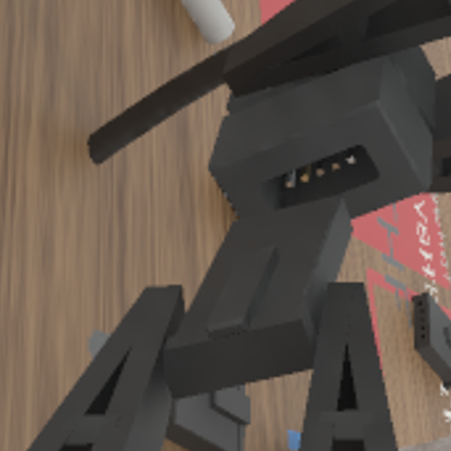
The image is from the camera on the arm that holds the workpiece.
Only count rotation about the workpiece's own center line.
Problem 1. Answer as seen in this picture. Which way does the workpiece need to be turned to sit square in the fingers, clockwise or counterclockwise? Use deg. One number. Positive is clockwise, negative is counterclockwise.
16.4
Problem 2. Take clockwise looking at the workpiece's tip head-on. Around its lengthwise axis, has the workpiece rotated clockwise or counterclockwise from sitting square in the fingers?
Clockwise
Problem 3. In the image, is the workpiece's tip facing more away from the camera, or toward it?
Away
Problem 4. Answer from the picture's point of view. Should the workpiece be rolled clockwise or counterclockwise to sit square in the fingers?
Clockwise
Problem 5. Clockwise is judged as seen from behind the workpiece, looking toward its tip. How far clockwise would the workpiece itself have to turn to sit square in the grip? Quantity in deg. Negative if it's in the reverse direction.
16.4
